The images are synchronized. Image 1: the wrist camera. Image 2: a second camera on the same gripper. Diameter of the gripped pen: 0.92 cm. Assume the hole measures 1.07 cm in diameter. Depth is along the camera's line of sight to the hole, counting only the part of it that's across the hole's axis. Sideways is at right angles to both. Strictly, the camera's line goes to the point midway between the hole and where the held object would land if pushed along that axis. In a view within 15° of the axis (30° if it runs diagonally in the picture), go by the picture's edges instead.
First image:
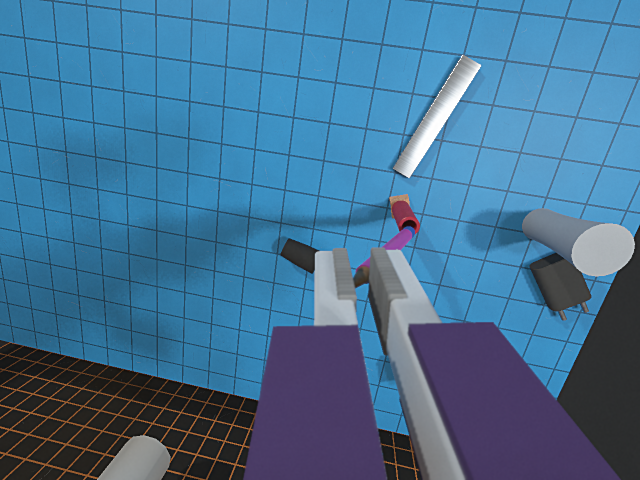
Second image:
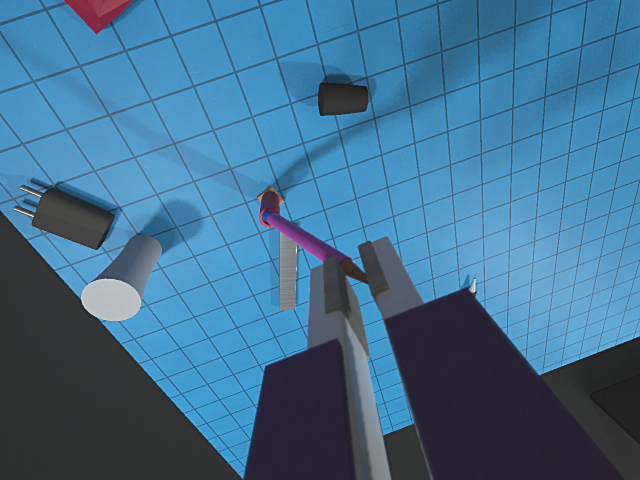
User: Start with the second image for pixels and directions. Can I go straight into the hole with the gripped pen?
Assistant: No. Swing the gripped pen's back end 21° to the left and 5° further from the camera, pivoting on its leading end. Shift the gripped pen 1.7 mm to the right and 2.9 mm further from the camera. Then push it straight in.
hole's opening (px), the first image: (409, 226)
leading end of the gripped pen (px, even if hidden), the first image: (409, 232)
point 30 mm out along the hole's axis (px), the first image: (416, 241)
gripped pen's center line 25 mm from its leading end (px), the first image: (401, 239)
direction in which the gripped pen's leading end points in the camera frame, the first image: [0.45, -0.21, 0.87]
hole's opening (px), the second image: (269, 218)
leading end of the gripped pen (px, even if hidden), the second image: (267, 215)
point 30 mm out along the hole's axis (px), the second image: (269, 232)
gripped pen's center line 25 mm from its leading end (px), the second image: (281, 223)
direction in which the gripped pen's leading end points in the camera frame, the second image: [-0.49, -0.30, 0.82]
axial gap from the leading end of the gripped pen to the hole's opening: 2.4 mm
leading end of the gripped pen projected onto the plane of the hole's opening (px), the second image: (267, 214)
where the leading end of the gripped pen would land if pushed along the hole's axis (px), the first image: (408, 231)
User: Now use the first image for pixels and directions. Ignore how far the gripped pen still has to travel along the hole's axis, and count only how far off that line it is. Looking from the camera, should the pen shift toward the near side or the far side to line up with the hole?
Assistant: Near side
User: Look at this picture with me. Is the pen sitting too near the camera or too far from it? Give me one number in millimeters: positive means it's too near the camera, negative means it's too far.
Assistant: -2.9 mm
